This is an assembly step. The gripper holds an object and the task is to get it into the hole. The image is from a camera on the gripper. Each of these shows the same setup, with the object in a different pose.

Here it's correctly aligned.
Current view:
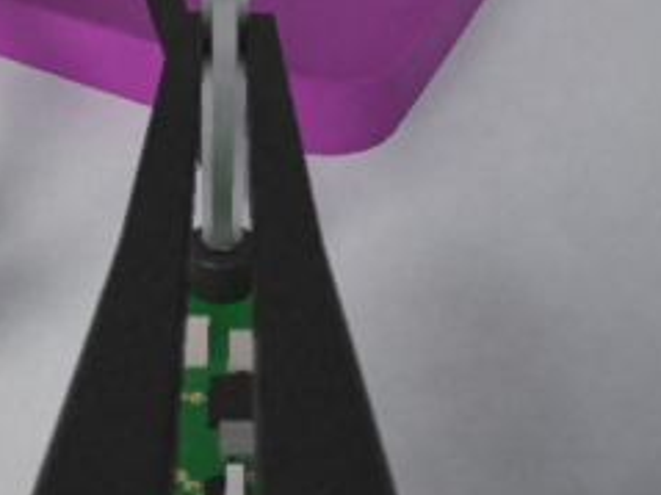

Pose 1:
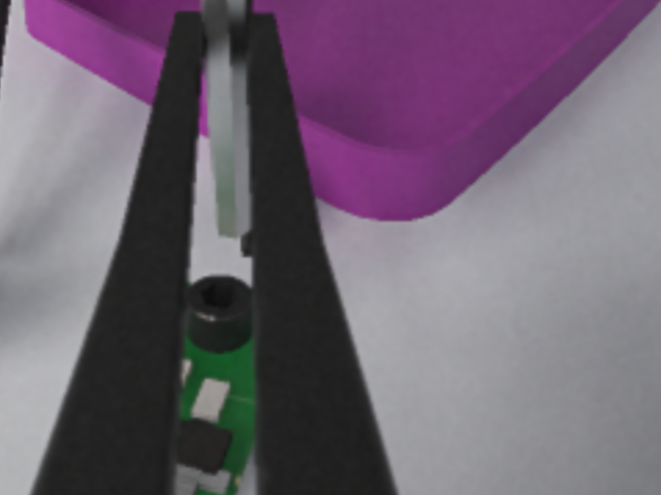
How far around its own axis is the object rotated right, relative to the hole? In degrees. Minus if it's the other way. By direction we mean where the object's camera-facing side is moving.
-1
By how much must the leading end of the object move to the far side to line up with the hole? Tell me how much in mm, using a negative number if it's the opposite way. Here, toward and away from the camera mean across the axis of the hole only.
-4
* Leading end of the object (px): [232, 227]
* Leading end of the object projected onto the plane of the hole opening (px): [230, 281]
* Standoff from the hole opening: 13 mm

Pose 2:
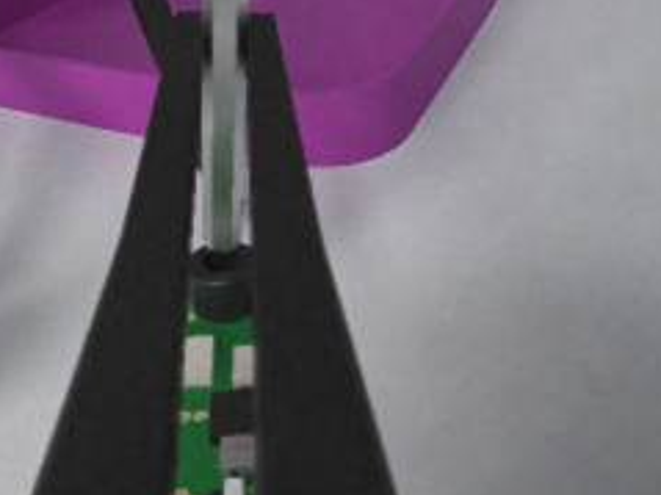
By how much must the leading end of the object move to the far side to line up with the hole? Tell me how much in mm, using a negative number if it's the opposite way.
-2
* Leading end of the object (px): [221, 241]
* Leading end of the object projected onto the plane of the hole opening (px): [223, 251]
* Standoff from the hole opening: 2 mm

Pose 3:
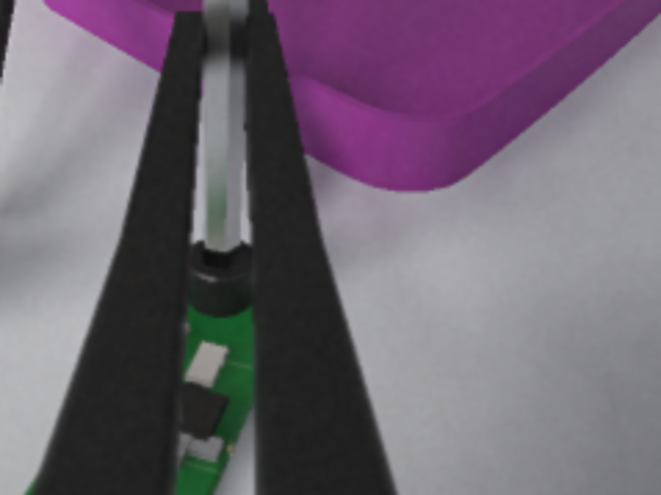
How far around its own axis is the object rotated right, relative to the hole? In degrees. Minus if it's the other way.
0
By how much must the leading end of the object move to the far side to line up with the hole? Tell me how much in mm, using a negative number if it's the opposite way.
0
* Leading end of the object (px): [221, 241]
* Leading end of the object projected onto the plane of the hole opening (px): [220, 256]
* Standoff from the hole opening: 3 mm

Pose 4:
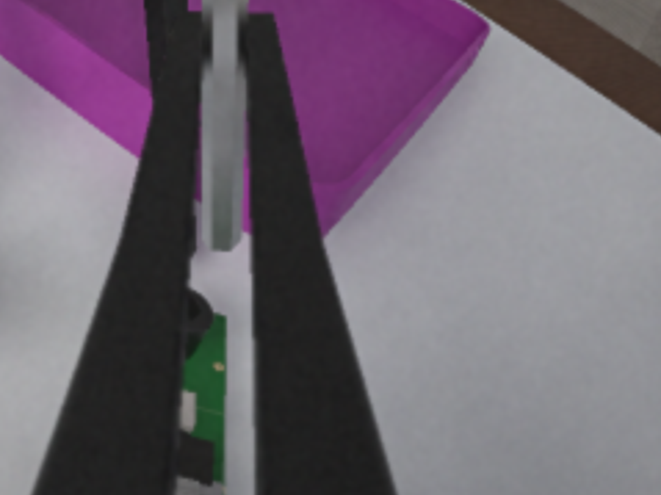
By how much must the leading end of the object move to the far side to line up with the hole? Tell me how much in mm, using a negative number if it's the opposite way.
1
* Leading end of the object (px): [221, 241]
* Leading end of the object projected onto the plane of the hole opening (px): [182, 311]
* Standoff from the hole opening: 18 mm

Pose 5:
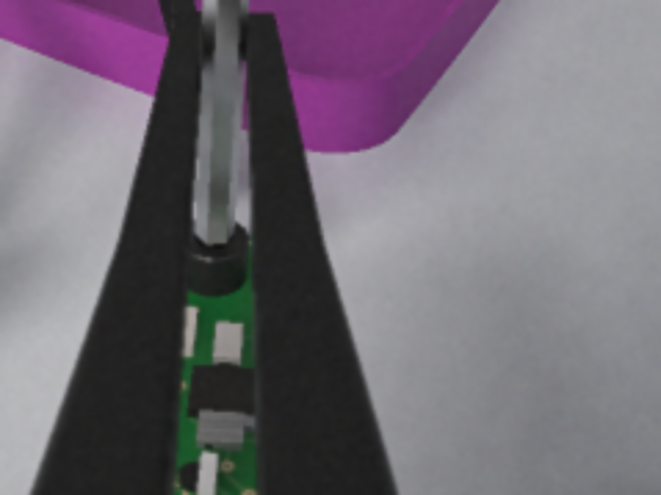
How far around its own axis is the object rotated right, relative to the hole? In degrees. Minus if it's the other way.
10
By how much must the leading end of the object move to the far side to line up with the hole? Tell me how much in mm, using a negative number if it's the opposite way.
1
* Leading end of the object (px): [214, 234]
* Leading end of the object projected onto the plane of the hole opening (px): [214, 241]
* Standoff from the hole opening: 2 mm

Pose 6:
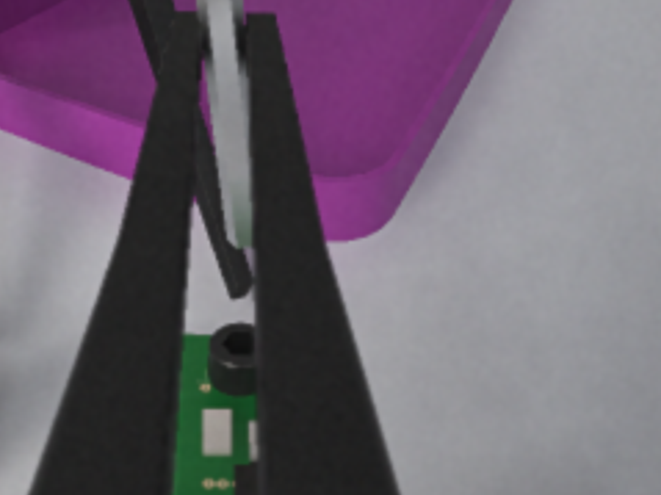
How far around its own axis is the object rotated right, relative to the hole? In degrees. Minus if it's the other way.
-1
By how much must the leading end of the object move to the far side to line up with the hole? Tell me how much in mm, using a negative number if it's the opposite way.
1
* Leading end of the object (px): [246, 238]
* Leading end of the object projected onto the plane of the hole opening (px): [241, 348]
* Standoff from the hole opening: 27 mm

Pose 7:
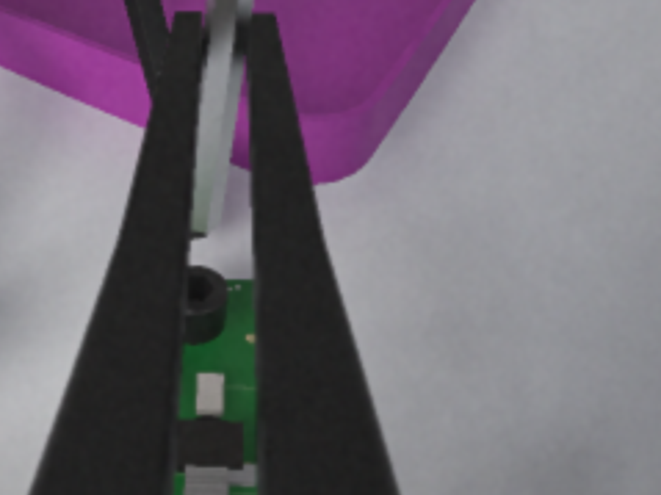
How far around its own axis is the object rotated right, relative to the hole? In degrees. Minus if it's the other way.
-13
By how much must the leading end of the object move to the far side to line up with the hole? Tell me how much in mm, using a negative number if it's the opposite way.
-6
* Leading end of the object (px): [201, 221]
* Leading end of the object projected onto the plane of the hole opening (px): [198, 263]
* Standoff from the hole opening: 11 mm
